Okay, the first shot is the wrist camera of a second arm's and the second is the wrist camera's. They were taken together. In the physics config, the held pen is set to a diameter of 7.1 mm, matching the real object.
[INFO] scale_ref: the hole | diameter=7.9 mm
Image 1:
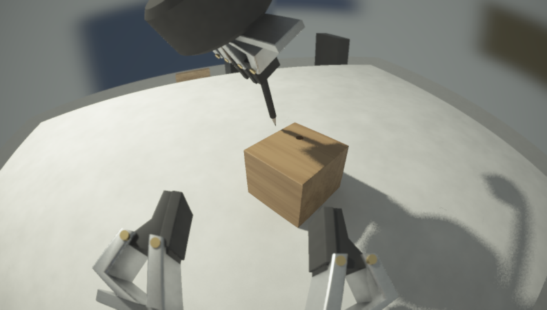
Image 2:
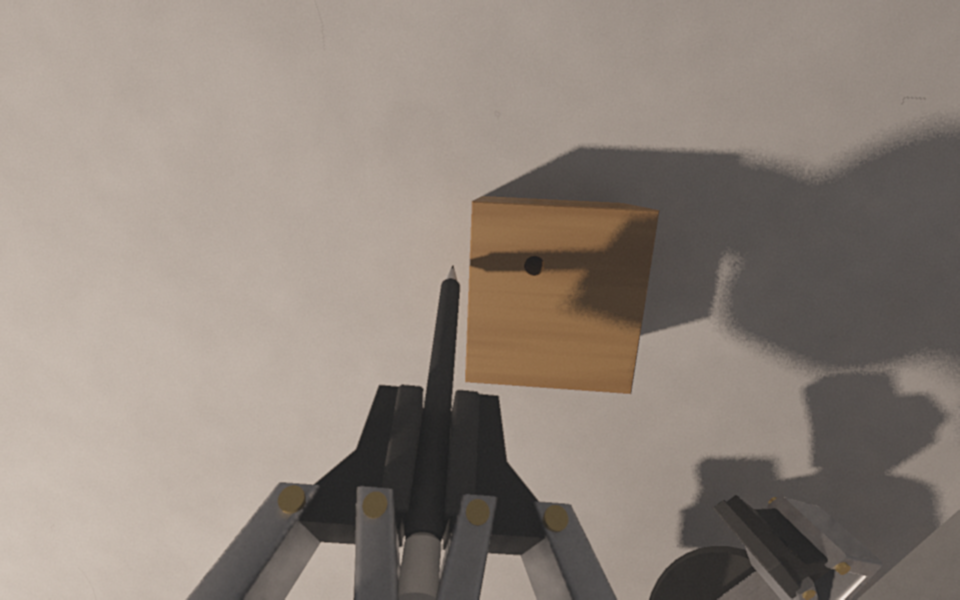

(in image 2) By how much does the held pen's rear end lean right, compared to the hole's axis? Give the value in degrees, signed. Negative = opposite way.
3
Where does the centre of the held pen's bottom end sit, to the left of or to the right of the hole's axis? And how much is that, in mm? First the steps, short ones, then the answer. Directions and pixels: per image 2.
Leading end at [452, 265], hole at [534, 265]
Gap along the axis ≈ 2.2 mm
Pushed straight in, it lands at [453, 264]
Its miss has a component of 80.7 px left
Scale that way ≈ 2.6 px/mm
Offset = 80.7 / 2.6 = 31.0 mm
Final answer: 31.0 mm left
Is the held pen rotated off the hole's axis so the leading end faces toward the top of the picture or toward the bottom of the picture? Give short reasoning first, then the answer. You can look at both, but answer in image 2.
Leading end at [452, 265]
50 mm back along its center line: [443, 354]
If it were straight, that would be at [429, 300]
The difference has a component of 57.3 px toward the bottom of the picture
At about 3.39 px/mm, that's 57.3 / 3.39 = 16.9 mm
Its rear end leans asin(16.9 / 50) = 20° that way, so its leading end points toward the top of the picture
Final answer: Up
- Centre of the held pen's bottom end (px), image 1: [275, 125]
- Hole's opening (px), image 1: [299, 137]
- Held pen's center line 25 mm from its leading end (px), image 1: [271, 108]
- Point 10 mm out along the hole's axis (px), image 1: [300, 129]
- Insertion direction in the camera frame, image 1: [0.01, 0.81, 0.59]
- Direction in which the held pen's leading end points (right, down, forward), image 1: [0.19, 0.58, 0.79]
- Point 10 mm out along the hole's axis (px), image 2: [535, 271]
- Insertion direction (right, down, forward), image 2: [0.07, -0.26, 0.96]
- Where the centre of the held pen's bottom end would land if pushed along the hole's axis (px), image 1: [275, 127]
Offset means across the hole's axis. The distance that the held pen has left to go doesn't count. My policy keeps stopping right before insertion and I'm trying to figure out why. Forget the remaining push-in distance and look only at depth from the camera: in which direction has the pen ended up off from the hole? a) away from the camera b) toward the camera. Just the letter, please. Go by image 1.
a
